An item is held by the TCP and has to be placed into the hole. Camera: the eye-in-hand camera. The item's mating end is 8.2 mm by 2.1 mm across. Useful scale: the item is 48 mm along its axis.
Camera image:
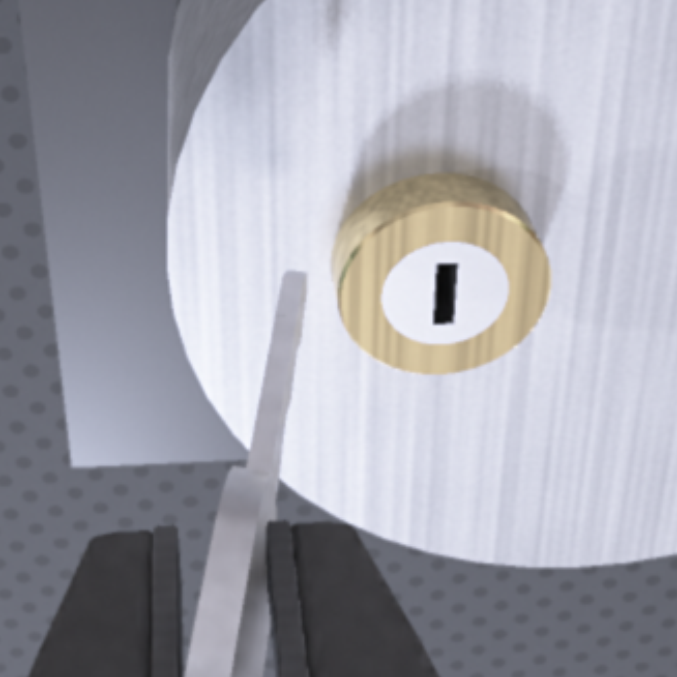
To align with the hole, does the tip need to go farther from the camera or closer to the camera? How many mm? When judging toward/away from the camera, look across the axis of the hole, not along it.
farther, 11.1 mm

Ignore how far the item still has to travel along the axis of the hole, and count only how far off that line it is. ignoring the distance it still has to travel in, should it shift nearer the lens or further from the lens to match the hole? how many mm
further from the lens, 11.1 mm

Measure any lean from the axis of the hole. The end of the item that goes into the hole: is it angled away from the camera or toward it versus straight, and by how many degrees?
Toward the camera, 11°

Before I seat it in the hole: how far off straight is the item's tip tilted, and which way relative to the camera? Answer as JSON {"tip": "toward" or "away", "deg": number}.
{"tip": "toward", "deg": 11}
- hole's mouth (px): (445,293)
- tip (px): (297,278)
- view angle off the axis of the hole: 41°
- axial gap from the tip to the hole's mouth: 5.3 mm
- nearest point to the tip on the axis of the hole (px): (456,326)
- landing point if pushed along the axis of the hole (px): (292,247)
